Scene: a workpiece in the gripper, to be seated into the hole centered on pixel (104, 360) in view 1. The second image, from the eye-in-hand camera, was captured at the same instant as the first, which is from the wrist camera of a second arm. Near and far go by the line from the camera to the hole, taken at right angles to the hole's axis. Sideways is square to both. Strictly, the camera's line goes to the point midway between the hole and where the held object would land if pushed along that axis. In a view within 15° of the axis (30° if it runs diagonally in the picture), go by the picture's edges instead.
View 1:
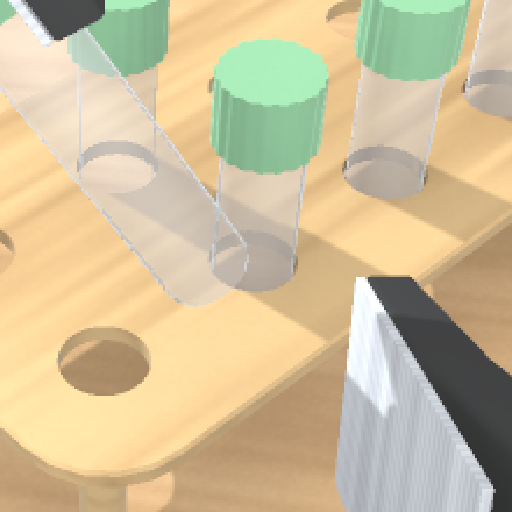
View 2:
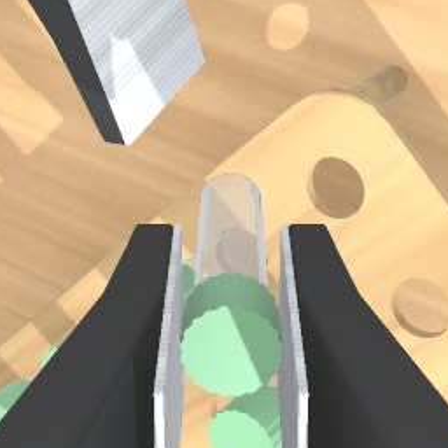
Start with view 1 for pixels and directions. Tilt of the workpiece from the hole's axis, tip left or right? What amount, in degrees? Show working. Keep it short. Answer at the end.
Tip at (210, 273)
30 mm back along its center line: (45, 62)
If it were straight, that would be at (228, 17)
The difference has a component of 181.2 px left
At about 11.74 px/mm, that's 181.2 / 11.74 = 15.4 mm
Its tail end leans asin(15.4 / 30) = 31° that way, so its tip points right
So: 31° right
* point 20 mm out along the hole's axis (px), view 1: (103, 221)
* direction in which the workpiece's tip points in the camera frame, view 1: [0.56, 0.60, 0.57]
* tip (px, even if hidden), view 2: (231, 199)
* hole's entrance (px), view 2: (334, 188)
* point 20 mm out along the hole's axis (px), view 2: (271, 231)
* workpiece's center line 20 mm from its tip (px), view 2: (231, 253)
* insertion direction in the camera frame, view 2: [0.52, -0.35, 0.78]
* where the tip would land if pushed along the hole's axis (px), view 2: (275, 172)
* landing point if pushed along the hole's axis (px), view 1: (203, 365)

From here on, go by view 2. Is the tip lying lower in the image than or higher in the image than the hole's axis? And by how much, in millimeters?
7.1 mm higher

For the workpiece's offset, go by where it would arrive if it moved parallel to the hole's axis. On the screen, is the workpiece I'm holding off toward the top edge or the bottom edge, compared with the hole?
top
